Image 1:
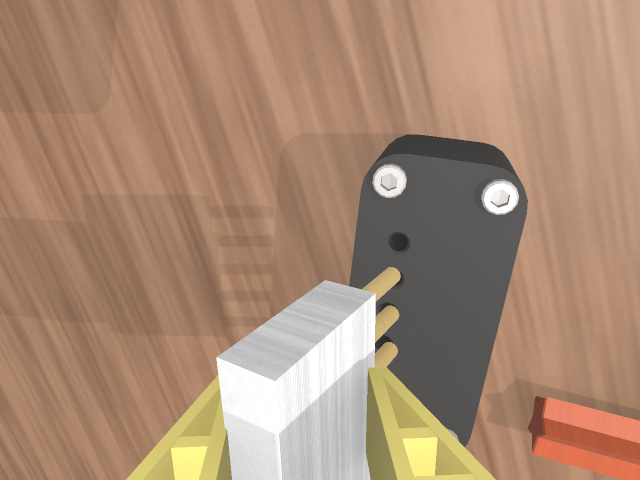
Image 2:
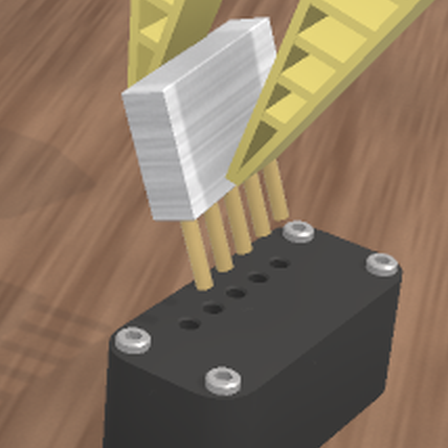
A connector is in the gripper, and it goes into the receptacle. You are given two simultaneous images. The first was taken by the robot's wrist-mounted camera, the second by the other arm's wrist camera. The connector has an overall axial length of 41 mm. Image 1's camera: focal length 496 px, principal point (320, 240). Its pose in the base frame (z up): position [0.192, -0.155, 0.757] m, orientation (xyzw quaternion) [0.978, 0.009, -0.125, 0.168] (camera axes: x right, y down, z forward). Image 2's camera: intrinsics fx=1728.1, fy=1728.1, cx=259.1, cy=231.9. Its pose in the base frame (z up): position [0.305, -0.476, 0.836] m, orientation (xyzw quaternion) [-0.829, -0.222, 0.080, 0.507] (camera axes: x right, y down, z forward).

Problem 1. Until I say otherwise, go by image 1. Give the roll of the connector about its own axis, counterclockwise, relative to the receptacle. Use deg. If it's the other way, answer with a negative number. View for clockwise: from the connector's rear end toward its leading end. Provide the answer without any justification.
6

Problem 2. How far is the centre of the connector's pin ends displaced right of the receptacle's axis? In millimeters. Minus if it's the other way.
2.4

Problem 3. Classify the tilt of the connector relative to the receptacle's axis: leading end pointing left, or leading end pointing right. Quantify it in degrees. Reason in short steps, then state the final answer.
Leading end at (390, 349)
30 mm back along its center line: (302, 448)
If it were straight, that would be at (365, 462)
The difference has a component of 65.2 px left
At about 7.01 px/mm, that's 65.2 / 7.01 = 9.3 mm
Its rear end leans asin(9.3 / 30) = 18° that way, so its leading end points right
So: 18° right

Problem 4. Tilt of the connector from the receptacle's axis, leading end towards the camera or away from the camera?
Towards
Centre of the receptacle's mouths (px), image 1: (387, 312)
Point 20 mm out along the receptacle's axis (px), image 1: (373, 363)
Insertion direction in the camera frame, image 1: [0.25, -0.33, 0.91]
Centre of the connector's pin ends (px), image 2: (244, 250)
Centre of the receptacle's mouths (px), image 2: (235, 291)
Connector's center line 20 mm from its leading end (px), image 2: (222, 155)
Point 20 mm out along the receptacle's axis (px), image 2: (244, 203)
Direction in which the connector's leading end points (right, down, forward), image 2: [0.21, 0.91, 0.36]
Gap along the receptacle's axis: 11.1 mm
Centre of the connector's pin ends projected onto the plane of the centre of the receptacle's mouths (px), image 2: (239, 299)
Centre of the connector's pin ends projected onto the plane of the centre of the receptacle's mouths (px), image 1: (396, 322)

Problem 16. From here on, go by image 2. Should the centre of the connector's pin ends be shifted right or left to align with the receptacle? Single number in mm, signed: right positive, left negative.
-1.0

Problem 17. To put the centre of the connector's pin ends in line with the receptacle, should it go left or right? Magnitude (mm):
1.0 mm left

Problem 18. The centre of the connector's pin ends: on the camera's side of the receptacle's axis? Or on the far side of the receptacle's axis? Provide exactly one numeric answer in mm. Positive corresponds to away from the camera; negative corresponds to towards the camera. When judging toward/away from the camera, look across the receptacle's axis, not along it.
-2.8

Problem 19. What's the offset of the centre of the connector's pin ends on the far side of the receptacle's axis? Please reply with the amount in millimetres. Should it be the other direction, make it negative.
-2.8
